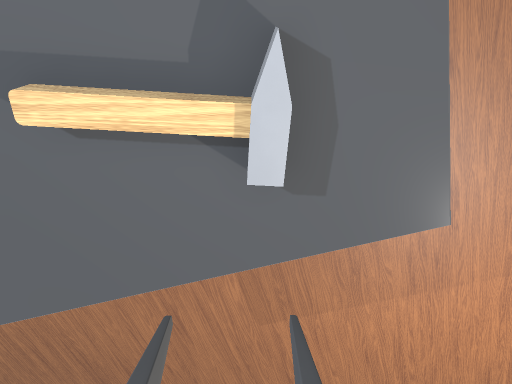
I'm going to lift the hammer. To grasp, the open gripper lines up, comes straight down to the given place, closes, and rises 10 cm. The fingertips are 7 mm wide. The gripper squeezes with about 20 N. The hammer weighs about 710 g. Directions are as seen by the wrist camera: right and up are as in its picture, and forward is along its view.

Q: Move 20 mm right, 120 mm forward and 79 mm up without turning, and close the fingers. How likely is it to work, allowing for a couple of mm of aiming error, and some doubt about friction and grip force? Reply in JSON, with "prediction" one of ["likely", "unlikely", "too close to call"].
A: {"prediction": "too close to call"}

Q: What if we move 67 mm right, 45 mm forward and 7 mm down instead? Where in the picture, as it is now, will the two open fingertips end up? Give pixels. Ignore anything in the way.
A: (310, 302) and (400, 301)

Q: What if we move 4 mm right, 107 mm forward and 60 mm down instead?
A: (212, 345) and (280, 344)
